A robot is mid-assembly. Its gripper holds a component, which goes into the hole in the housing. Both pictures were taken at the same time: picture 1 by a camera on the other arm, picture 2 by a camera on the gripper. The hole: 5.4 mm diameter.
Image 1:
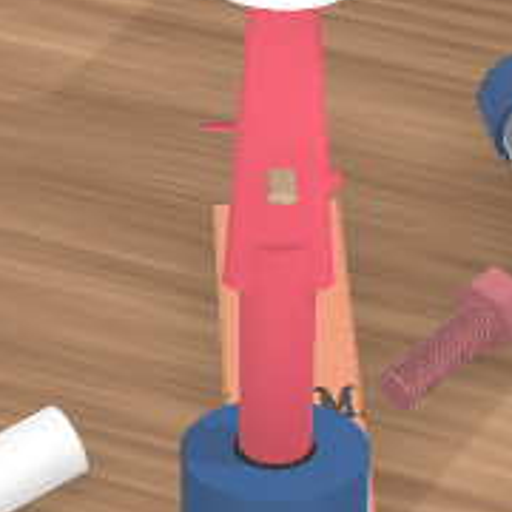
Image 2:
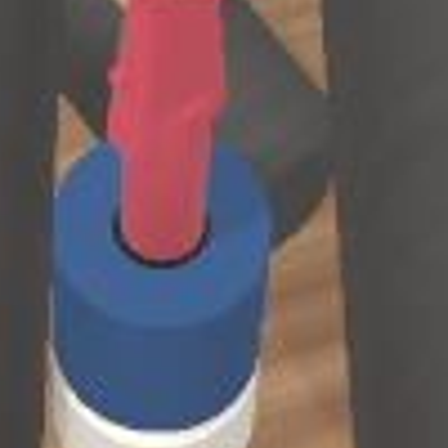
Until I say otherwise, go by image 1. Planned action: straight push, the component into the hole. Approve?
Yes. It's lined up and straight, so guide it straight in.
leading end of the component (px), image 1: (275,445)
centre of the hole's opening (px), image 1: (274,447)
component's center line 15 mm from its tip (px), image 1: (279,234)
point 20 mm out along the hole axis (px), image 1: (279,161)
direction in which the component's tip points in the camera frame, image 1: [0.00, 0.82, 0.57]
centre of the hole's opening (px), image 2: (161,224)
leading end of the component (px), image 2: (161,223)
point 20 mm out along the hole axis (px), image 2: (169,30)
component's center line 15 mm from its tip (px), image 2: (167,83)
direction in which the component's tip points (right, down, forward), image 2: [0.00, 0.68, 0.74]
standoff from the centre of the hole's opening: 0 mm
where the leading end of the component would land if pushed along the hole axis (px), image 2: (161,225)
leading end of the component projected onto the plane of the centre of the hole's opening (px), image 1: (275,447)
